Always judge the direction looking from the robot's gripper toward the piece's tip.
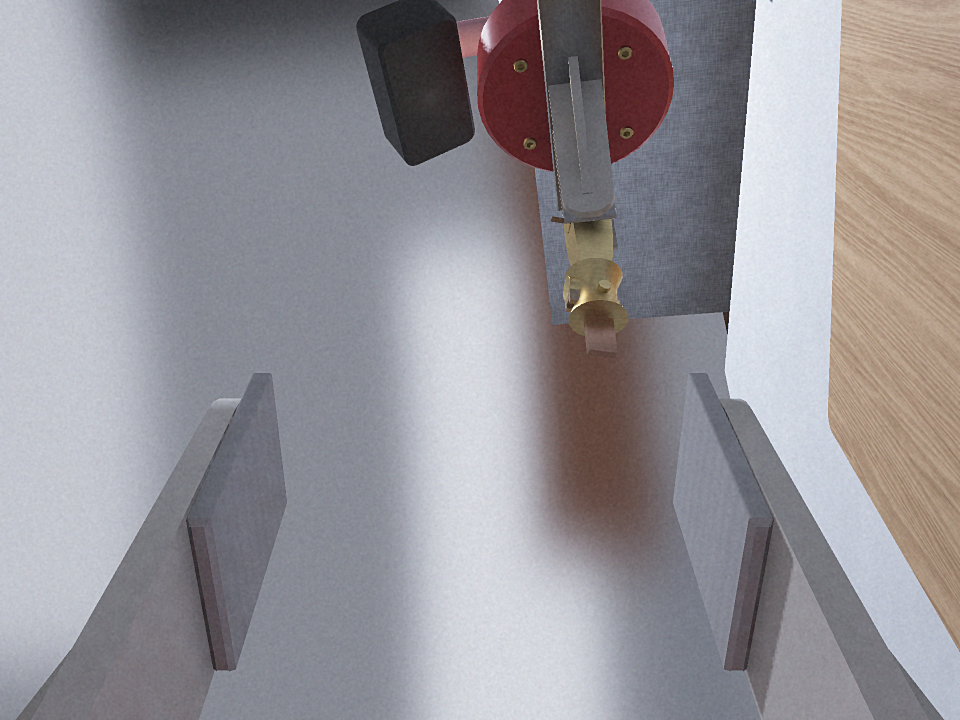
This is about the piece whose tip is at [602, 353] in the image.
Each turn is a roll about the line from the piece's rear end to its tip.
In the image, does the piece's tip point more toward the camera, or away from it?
Toward
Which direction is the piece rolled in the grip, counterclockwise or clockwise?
Counterclockwise
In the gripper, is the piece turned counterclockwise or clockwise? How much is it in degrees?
Counterclockwise, 20°
